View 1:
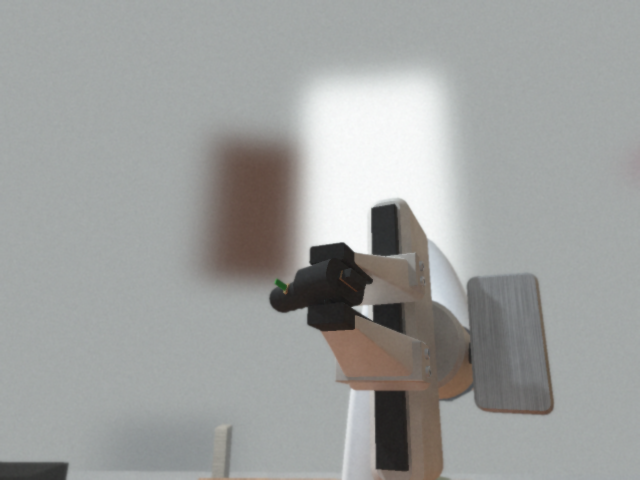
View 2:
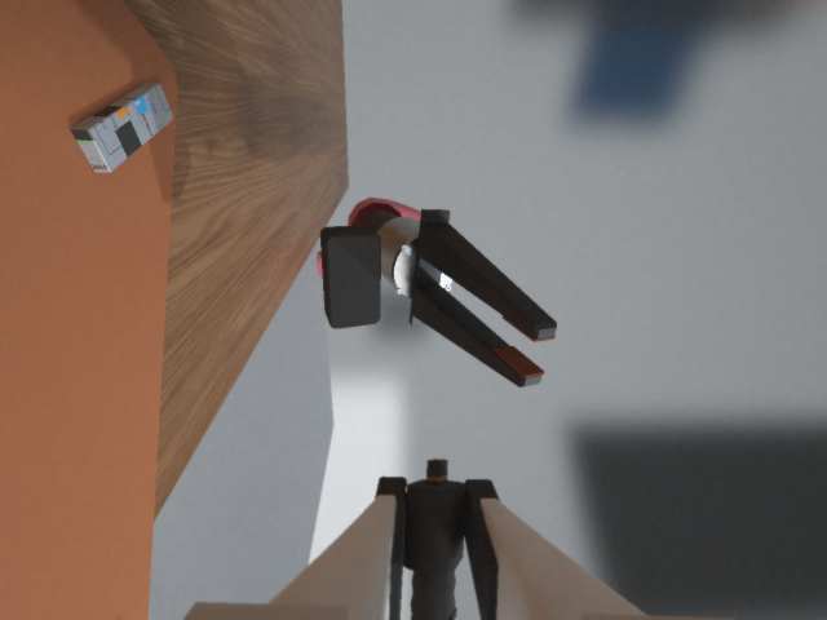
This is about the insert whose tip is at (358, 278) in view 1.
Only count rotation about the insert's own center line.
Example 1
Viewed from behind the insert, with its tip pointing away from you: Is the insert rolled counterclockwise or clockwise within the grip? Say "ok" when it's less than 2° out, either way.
Counterclockwise
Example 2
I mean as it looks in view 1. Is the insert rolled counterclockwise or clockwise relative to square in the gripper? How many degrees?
Clockwise, 17°
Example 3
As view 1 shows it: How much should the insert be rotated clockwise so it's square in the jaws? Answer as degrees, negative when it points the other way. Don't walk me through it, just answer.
-17
